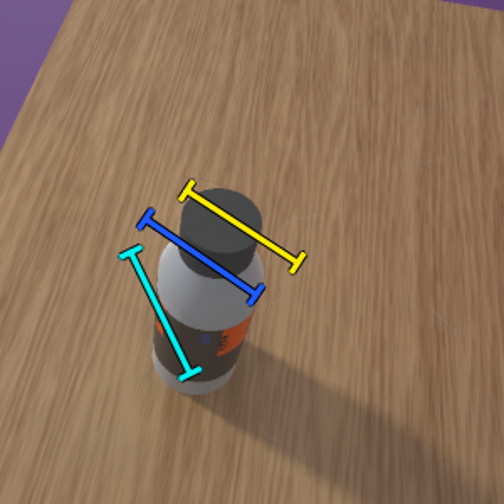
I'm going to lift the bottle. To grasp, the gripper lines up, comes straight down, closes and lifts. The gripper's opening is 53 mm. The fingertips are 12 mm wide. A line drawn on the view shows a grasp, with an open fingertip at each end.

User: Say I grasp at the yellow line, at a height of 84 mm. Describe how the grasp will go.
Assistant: It slips out as the fingers close.
